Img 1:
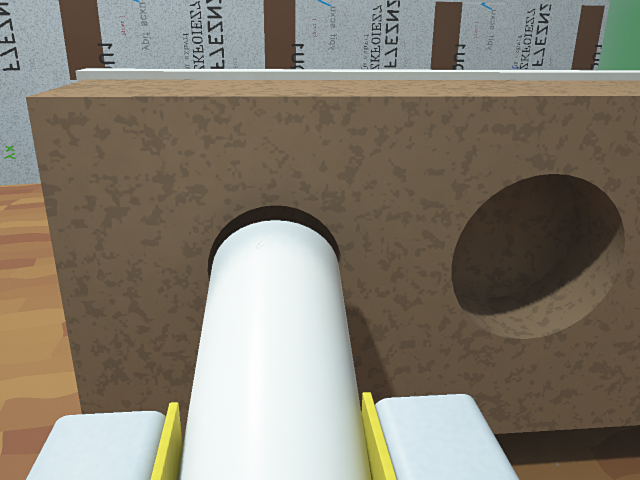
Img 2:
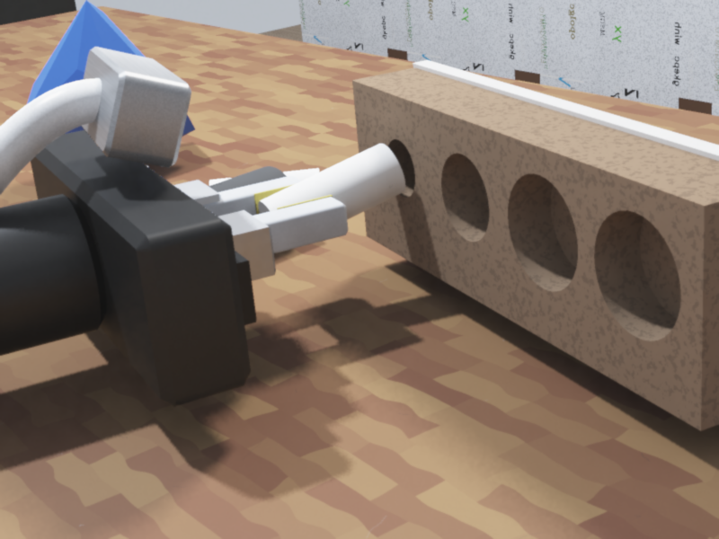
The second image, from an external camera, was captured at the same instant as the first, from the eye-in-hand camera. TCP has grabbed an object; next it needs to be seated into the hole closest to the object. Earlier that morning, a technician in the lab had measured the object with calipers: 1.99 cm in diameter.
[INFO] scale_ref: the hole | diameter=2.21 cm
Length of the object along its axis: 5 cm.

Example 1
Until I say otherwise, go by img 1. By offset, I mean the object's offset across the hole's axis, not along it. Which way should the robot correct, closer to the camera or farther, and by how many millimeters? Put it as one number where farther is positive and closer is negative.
+0.9 mm
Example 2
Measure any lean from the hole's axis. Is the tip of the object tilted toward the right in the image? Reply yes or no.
yes
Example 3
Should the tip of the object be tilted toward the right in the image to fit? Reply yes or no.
no
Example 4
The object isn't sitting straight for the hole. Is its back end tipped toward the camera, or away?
Away
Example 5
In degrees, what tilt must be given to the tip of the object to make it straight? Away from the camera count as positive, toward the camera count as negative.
+13°
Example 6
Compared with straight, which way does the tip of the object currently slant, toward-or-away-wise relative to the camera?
Toward the camera
